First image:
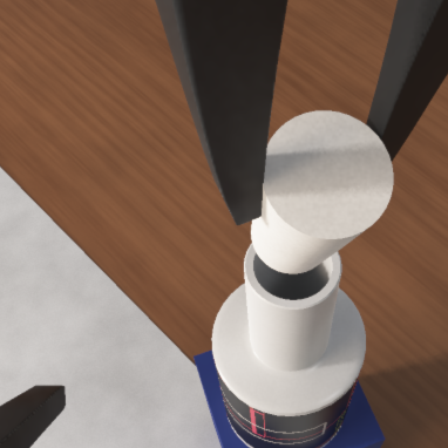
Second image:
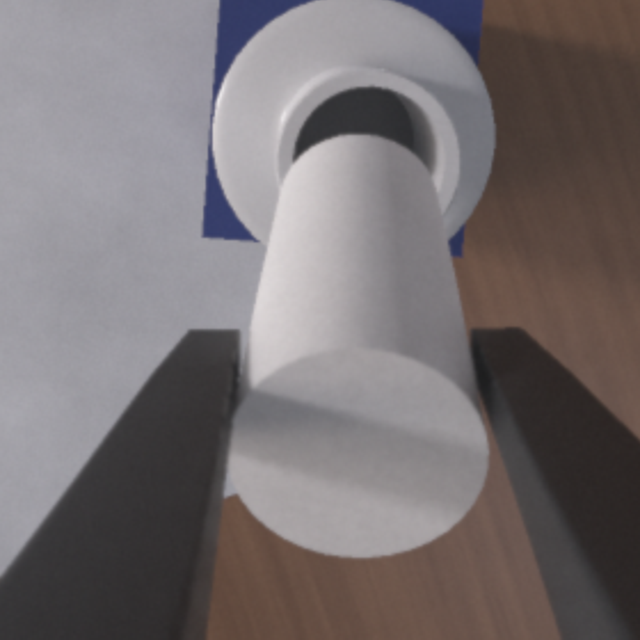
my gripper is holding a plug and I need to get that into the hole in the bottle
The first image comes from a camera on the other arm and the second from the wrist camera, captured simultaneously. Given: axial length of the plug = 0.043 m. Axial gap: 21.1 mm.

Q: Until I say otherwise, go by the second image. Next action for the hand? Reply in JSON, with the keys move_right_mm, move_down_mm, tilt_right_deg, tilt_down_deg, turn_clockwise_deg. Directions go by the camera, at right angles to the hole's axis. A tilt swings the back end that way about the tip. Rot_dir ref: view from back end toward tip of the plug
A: {"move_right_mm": 2.4, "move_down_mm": -3.2, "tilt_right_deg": 3, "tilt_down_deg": -21, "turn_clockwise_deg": 0}
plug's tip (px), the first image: (292, 233)
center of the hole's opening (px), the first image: (292, 264)
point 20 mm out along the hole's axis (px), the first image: (295, 221)
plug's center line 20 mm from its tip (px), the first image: (305, 211)
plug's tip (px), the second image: (358, 206)
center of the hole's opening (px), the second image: (368, 162)
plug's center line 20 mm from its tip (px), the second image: (358, 300)
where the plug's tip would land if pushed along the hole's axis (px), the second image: (351, 185)
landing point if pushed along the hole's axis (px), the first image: (290, 277)

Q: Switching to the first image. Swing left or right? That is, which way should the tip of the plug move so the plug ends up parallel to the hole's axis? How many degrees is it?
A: 7° right

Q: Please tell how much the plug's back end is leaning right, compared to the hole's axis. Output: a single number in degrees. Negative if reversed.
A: 7

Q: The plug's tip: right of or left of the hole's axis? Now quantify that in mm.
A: 0.6 mm left
